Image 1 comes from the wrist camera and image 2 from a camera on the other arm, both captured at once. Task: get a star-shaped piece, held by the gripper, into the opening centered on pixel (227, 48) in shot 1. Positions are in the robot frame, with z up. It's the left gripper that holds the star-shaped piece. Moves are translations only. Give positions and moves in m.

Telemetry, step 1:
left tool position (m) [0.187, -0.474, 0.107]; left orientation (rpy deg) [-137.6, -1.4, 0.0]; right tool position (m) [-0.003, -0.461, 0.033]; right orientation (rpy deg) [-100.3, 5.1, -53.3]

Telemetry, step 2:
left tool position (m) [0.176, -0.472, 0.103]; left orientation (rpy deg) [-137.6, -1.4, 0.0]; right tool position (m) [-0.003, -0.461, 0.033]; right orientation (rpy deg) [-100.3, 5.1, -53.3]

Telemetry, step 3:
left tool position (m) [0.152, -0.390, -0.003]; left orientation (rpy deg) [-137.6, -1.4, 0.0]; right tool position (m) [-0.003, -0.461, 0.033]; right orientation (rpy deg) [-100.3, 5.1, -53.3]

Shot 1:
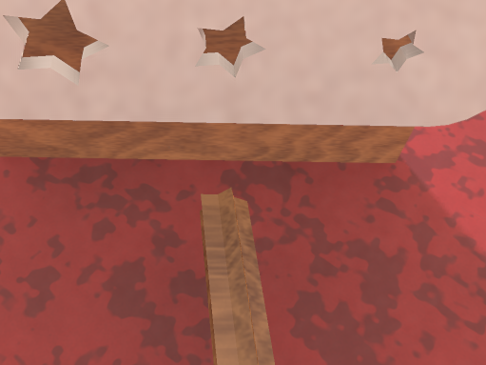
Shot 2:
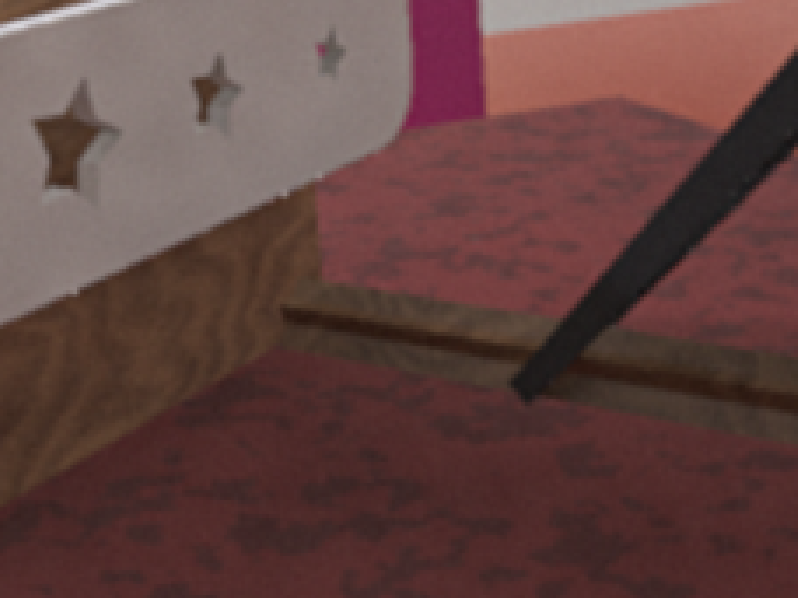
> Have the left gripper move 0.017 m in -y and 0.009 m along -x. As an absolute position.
[0.143, -0.407, -0.003]

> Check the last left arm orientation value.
[-137.6, -1.4, 0.0]

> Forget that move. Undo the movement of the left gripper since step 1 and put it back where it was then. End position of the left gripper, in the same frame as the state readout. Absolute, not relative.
[0.187, -0.474, 0.107]
